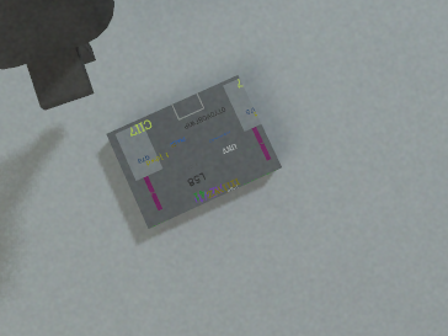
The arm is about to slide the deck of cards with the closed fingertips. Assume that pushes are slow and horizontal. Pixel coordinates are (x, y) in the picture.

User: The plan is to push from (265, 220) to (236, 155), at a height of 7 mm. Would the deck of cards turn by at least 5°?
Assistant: Yes.
